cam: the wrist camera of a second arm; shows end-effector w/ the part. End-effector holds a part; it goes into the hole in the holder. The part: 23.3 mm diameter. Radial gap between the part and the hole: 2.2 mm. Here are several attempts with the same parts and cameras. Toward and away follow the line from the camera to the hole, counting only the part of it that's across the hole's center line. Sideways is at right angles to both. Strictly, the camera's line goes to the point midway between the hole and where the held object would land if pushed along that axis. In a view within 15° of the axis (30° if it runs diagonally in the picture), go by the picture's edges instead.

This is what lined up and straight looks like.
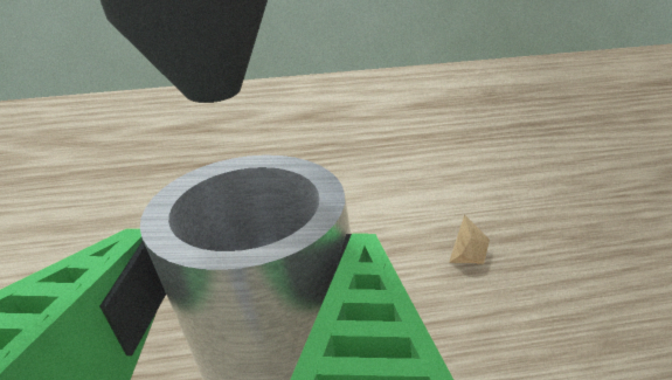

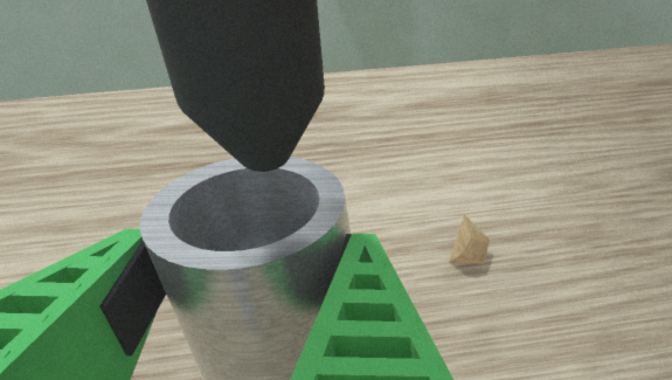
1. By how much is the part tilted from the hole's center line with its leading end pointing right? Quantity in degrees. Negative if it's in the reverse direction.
-2.0

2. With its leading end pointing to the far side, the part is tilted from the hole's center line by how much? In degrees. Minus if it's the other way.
10.4
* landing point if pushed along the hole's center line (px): (276, 205)
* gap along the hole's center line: 11 mm

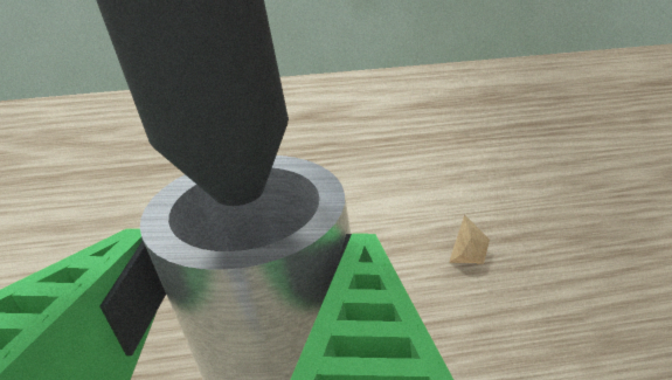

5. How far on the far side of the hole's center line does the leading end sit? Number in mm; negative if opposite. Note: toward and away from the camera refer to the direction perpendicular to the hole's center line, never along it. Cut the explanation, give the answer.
0

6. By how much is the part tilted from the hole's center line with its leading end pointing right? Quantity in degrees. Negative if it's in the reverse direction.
0.0

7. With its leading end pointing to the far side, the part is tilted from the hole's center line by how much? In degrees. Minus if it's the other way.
0.0
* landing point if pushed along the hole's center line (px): (242, 205)
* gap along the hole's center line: 3 mm
